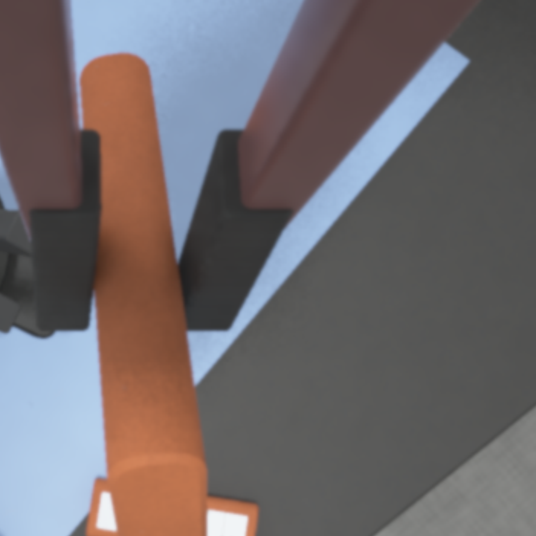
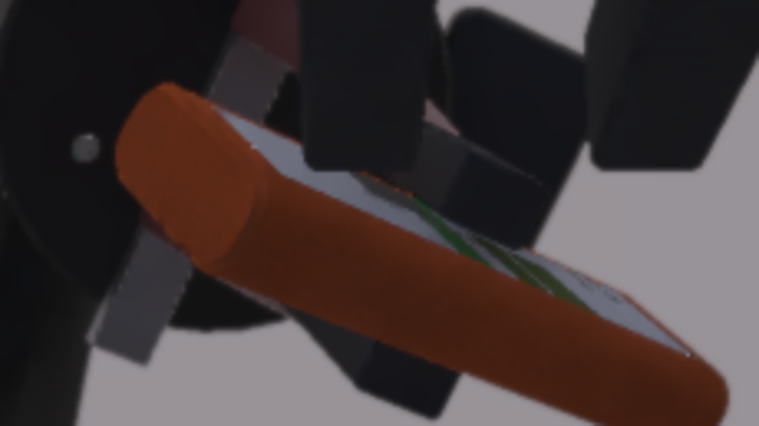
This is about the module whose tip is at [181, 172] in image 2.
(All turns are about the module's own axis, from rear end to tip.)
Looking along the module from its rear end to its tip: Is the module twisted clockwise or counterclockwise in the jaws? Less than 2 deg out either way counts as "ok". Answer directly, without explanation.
Counterclockwise
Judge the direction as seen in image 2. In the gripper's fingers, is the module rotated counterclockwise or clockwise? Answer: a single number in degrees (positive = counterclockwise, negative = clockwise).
-8
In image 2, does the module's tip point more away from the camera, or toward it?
Toward
